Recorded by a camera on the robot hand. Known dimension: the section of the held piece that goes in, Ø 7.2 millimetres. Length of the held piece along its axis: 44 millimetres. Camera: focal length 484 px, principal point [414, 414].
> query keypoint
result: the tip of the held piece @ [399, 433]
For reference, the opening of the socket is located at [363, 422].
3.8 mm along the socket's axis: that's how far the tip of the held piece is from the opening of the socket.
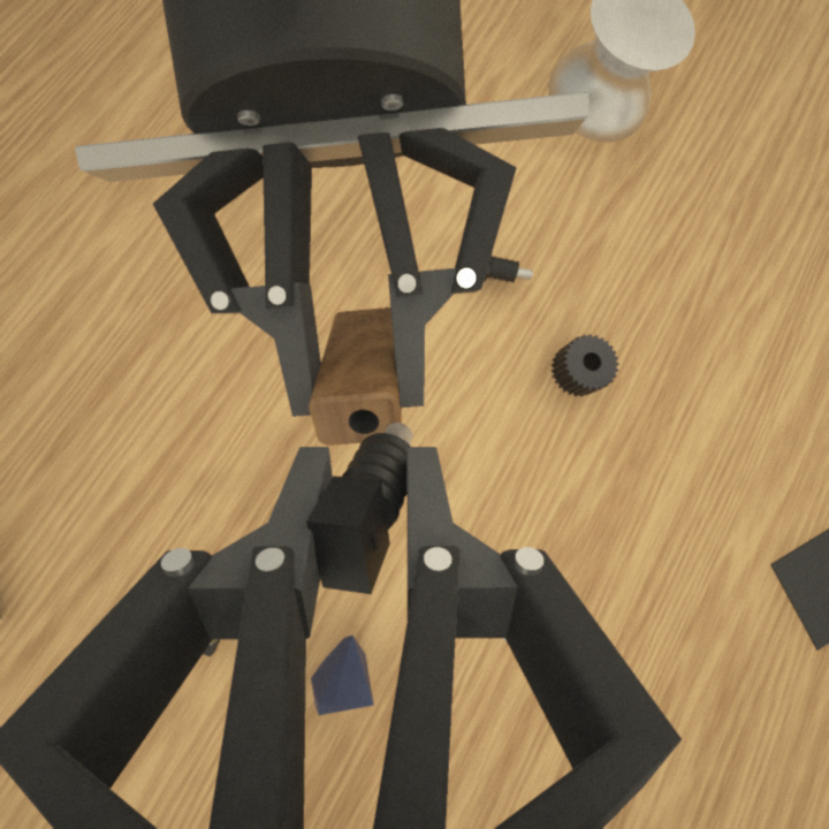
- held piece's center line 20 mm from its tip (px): [377, 480]
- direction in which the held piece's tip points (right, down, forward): [0.23, -0.50, 0.83]
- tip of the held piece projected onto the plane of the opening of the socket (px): [399, 424]
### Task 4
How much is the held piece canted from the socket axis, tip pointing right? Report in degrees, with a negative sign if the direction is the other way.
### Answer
14
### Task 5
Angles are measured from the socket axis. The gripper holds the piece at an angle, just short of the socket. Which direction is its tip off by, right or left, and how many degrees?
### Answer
Right, 14 degrees
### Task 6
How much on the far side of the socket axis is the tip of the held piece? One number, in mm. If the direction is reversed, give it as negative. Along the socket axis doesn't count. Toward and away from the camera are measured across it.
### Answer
0.1
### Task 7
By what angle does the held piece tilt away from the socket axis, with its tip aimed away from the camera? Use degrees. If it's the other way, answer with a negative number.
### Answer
4
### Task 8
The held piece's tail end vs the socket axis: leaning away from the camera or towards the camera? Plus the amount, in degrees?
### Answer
4° towards
